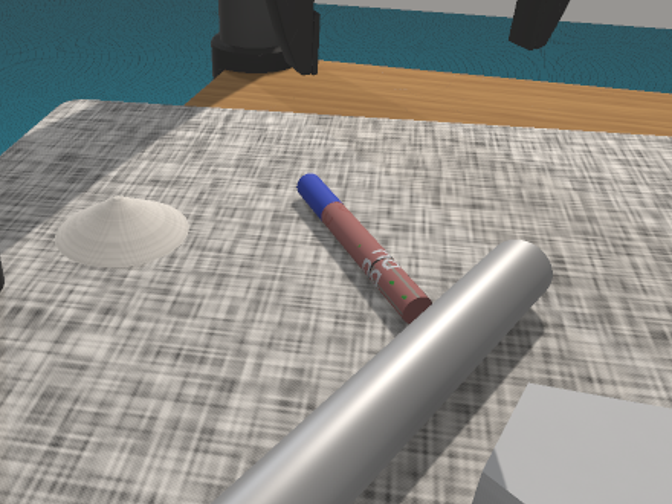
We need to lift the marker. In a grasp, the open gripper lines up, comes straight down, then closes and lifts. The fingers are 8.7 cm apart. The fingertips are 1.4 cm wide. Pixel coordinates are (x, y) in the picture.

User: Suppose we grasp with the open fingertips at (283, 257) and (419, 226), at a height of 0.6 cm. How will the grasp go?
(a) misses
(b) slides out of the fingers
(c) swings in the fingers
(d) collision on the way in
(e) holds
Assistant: e
